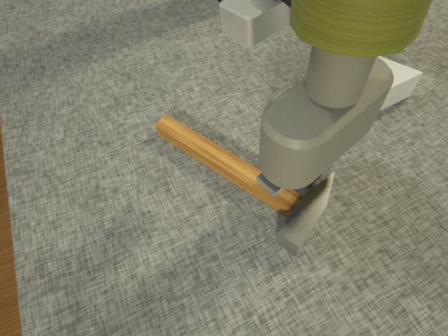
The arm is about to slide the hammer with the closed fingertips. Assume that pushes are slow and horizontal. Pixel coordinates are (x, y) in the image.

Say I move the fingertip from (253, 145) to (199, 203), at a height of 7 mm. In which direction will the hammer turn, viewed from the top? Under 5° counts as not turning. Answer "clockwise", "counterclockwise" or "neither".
counterclockwise
